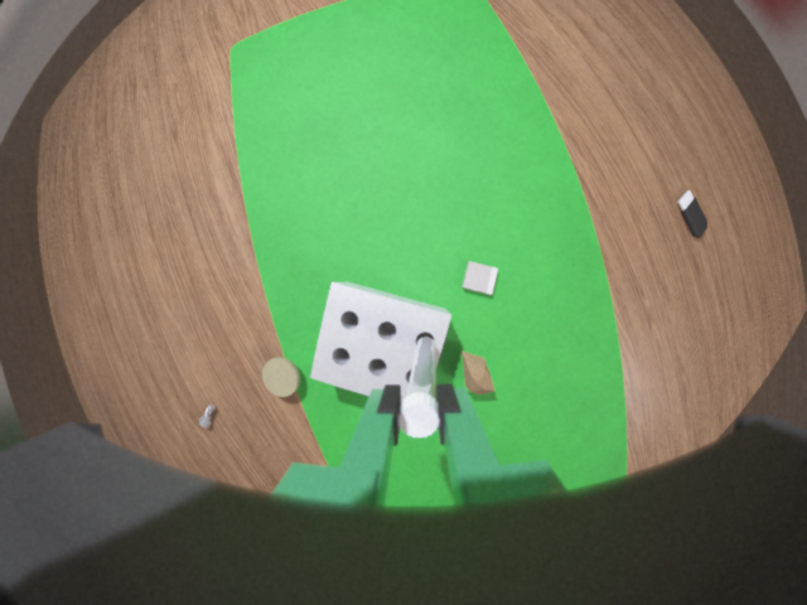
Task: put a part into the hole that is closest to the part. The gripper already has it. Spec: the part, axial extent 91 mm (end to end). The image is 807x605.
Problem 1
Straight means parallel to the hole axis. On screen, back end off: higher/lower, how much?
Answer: Lower, 6°
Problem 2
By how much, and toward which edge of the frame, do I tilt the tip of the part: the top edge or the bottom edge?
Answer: 6° toward the bottom edge
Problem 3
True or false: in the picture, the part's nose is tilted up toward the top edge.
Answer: True
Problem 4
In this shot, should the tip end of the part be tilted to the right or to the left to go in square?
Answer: It should be tilted to the left.
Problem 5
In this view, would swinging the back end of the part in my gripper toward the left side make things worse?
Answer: Yes
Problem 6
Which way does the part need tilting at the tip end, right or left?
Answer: Left
